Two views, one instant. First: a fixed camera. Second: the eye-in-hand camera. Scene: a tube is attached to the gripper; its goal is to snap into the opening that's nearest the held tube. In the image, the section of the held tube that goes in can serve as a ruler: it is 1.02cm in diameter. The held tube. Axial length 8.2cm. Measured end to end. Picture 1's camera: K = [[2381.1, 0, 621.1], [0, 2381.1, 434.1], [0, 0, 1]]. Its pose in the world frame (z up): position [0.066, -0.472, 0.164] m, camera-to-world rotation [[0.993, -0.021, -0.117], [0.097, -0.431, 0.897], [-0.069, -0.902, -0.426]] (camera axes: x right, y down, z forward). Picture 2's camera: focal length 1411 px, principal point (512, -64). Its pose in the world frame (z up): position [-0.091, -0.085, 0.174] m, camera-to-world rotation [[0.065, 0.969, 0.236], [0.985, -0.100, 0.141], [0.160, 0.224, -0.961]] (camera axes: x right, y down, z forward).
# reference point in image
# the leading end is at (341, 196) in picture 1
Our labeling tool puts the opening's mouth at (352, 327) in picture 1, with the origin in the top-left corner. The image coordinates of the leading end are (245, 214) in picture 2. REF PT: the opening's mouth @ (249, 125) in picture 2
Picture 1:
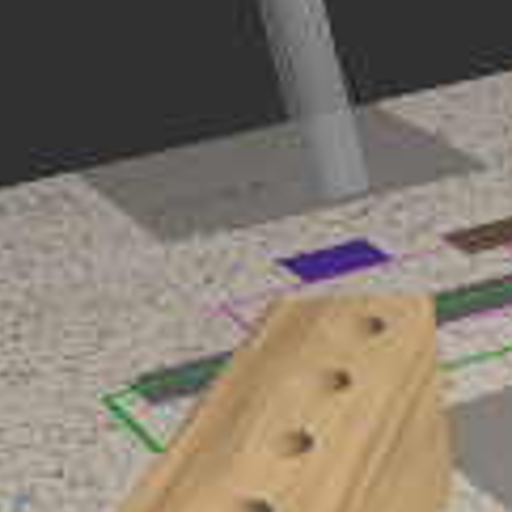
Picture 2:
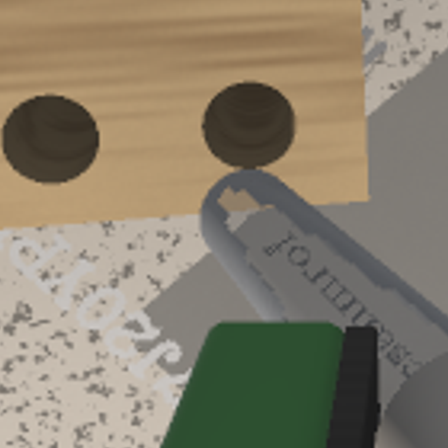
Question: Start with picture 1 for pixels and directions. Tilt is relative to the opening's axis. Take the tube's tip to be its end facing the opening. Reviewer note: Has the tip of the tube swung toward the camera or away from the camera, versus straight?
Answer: The tip has swung 16° toward the camera.

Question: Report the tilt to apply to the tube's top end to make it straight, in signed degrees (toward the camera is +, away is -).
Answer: +16°

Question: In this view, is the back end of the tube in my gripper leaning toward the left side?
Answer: Yes

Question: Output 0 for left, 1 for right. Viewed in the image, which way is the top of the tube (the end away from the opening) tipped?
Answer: 0

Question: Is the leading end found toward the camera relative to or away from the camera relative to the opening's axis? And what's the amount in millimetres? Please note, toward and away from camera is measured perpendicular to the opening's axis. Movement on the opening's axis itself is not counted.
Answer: toward, 0.3 mm

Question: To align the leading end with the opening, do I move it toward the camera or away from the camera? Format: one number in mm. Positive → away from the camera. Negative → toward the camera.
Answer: 0.3
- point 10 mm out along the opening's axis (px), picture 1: (345, 274)
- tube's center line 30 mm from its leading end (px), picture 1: (296, 22)
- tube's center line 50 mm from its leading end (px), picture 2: (373, 346)
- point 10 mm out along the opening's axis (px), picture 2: (247, 156)
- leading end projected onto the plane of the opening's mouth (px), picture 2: (249, 133)
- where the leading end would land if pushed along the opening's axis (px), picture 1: (357, 327)

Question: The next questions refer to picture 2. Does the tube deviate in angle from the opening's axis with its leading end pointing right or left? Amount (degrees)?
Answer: left, 11°

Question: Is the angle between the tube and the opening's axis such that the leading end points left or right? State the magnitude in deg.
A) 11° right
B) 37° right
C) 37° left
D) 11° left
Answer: D
